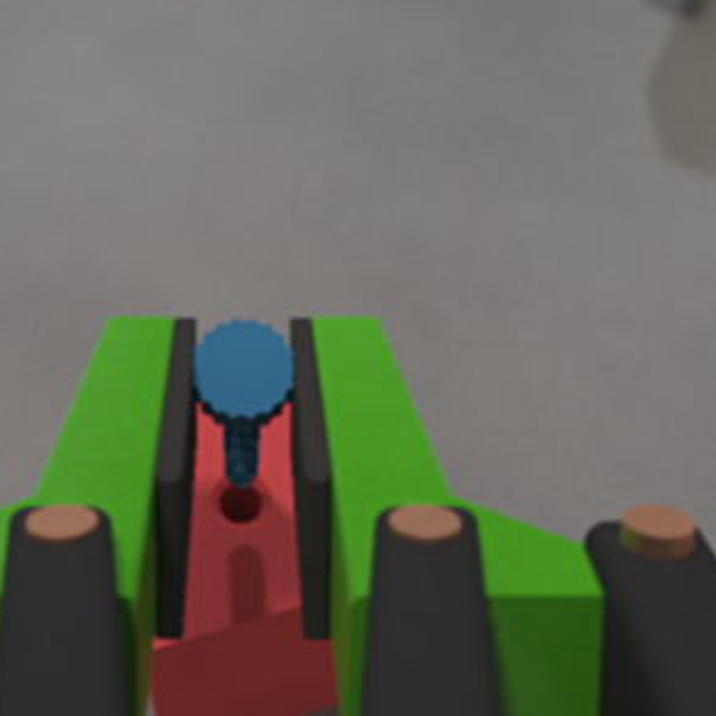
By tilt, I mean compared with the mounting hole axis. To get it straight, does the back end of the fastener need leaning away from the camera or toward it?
Away from the camera
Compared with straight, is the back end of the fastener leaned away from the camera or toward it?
Toward the camera
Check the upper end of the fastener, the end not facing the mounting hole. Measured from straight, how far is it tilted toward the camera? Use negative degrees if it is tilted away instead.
6.3°
